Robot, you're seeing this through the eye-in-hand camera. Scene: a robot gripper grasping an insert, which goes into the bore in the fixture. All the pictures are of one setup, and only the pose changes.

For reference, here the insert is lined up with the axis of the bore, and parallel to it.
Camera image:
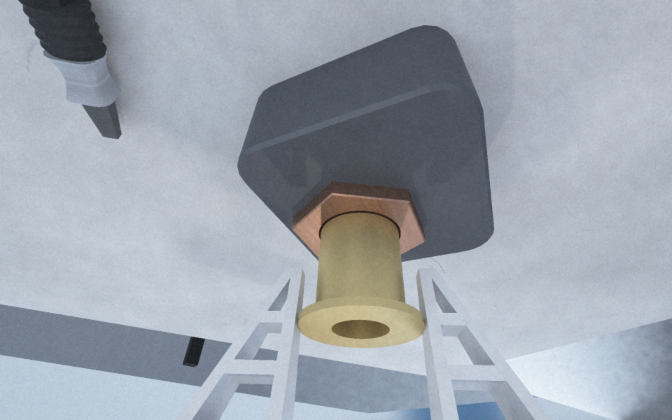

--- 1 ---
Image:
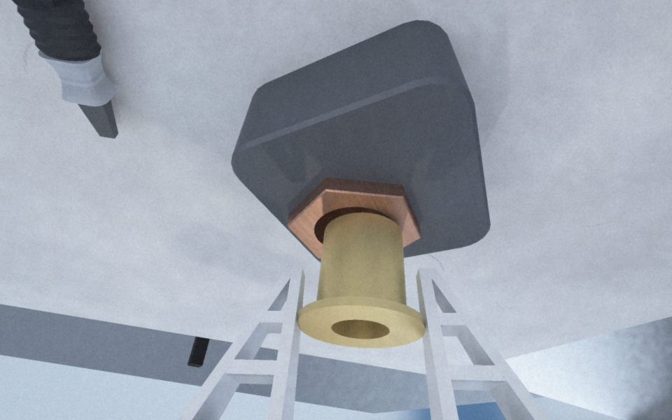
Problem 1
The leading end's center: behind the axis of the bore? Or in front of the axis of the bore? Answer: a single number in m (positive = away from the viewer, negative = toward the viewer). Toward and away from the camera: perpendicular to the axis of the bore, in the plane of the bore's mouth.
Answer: 0.001
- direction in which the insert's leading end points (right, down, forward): [0.08, -0.79, 0.61]
